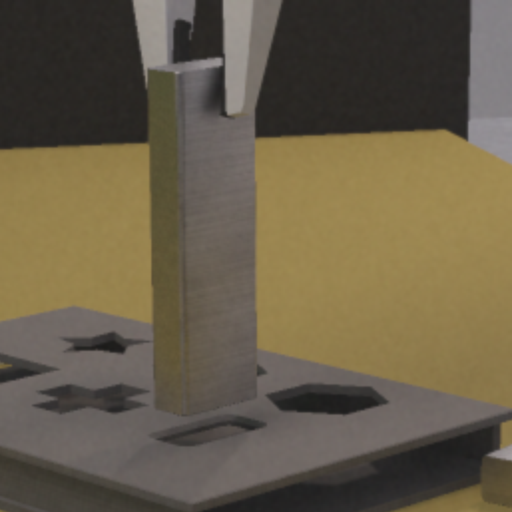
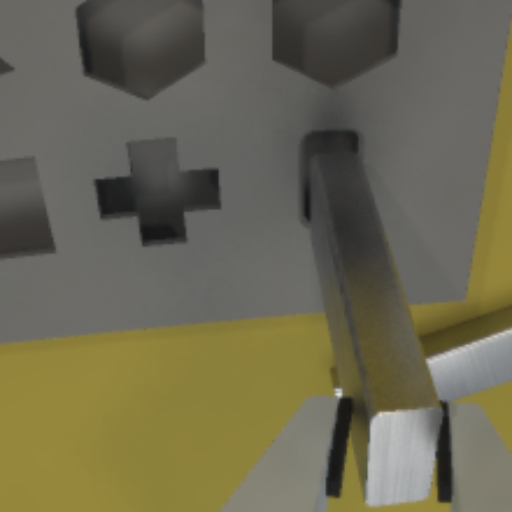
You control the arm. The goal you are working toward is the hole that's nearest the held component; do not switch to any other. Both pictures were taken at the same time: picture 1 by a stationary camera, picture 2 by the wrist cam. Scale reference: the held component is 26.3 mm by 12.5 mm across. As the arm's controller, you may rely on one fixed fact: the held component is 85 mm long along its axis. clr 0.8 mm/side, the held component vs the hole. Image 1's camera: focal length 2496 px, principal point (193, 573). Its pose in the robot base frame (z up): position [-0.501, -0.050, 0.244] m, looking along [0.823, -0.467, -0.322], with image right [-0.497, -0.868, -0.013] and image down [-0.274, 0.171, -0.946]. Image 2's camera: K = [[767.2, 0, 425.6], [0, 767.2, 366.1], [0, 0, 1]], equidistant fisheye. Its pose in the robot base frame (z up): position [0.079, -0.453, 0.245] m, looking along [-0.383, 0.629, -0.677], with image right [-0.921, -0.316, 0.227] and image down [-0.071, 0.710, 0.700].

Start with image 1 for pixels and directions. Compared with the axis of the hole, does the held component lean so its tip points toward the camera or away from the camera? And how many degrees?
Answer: 0°

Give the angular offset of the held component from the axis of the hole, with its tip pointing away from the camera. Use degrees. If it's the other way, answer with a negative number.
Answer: 0

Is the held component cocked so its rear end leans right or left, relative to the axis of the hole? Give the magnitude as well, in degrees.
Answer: 0°

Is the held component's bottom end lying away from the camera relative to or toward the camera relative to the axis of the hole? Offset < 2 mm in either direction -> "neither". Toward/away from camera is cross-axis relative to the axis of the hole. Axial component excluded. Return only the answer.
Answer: neither

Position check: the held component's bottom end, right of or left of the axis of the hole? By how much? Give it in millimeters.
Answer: 0 mm
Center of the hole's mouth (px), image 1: (208, 430)
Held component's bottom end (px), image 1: (206, 402)
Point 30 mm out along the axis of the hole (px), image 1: (206, 314)
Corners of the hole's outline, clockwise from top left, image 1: (149, 435), (228, 414), (266, 424), (186, 446)
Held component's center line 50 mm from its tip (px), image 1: (203, 206)
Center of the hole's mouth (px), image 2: (331, 180)
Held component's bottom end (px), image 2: (334, 197)
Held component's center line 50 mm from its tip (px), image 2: (367, 328)
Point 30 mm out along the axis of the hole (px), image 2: (348, 247)
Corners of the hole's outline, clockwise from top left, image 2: (304, 135), (360, 132), (355, 223), (304, 226)
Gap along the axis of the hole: 7 mm
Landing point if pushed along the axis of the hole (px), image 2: (330, 182)
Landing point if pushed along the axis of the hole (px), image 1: (206, 430)

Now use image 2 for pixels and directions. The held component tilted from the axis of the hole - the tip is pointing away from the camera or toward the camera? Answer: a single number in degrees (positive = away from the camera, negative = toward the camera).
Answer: 0
